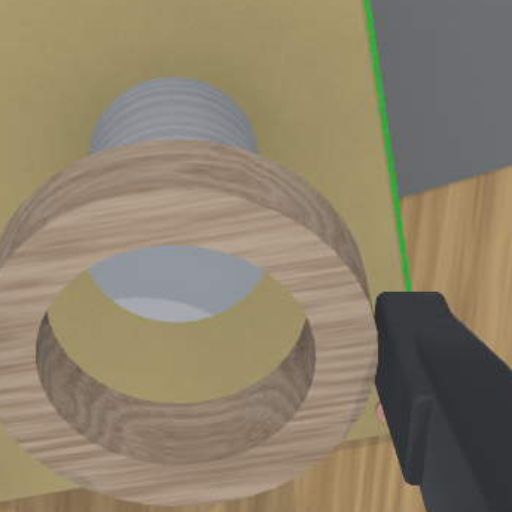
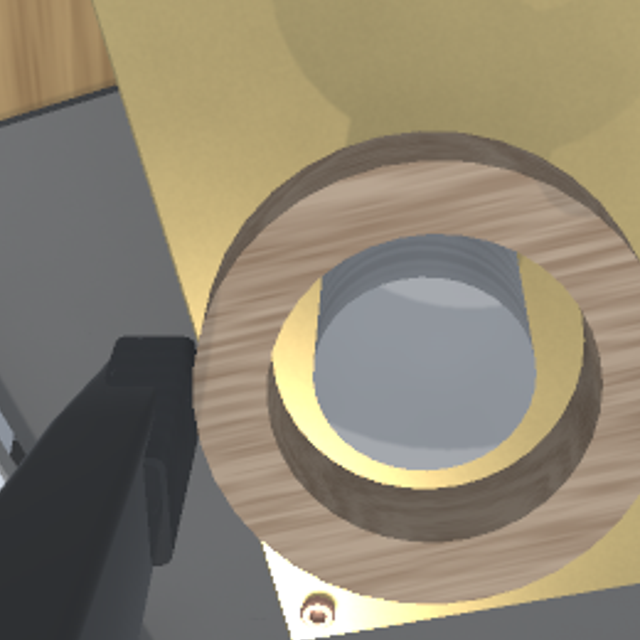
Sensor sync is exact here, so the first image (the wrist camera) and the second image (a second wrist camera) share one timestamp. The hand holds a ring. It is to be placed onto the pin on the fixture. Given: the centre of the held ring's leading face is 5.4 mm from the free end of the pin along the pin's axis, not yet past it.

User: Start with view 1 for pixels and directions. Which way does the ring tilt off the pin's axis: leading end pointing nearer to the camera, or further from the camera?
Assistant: Nearer
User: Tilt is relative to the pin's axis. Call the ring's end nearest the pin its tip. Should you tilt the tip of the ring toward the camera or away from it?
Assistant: away
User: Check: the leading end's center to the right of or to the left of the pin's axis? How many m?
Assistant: 0.0007 m left
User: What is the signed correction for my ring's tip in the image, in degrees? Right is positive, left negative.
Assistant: -2°
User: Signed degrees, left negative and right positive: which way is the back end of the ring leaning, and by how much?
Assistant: -2°
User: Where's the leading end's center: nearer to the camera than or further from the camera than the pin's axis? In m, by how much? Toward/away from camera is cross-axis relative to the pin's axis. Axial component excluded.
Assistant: 0.0068 m further
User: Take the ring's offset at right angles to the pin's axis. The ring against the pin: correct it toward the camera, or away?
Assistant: toward the camera
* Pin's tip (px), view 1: (177, 238)
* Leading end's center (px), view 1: (176, 303)
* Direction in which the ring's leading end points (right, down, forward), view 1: [0.05, -0.53, 0.85]
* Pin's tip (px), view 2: (424, 377)
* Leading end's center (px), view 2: (428, 348)
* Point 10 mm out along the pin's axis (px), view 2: (426, 423)
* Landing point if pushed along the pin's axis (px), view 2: (427, 325)
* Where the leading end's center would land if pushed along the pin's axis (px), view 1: (175, 283)
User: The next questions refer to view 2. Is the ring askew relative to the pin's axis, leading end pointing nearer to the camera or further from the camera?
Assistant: Further
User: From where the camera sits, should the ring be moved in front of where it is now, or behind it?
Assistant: behind
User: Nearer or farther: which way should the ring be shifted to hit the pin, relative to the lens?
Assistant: Farther
